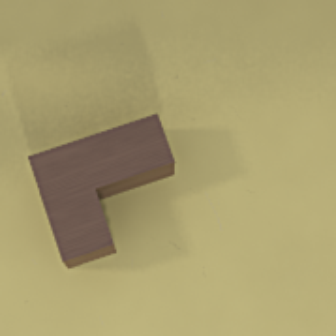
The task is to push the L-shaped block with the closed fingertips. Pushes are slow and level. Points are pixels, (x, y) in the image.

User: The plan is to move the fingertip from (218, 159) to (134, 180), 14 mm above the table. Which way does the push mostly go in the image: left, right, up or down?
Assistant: left

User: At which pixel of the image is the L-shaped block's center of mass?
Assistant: (96, 185)

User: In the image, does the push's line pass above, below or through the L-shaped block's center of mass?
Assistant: Through it

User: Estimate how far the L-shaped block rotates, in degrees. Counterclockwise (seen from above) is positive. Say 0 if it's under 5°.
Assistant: 0
